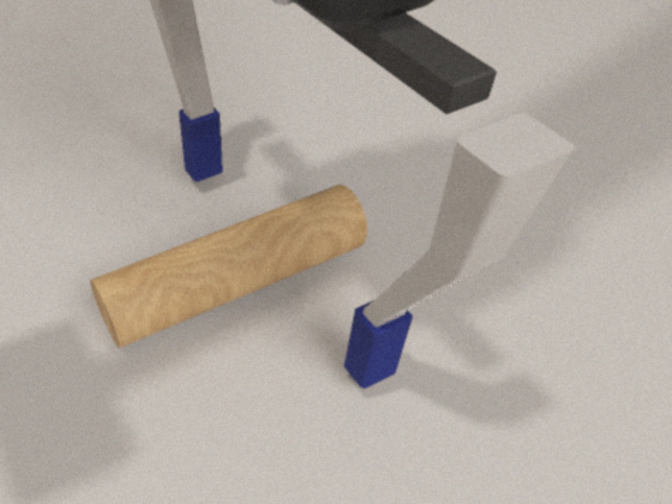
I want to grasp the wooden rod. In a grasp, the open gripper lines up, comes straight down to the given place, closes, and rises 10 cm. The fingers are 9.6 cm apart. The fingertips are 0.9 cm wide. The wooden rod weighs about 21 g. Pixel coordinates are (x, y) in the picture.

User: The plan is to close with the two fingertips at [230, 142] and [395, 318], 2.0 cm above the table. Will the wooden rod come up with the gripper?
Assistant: No
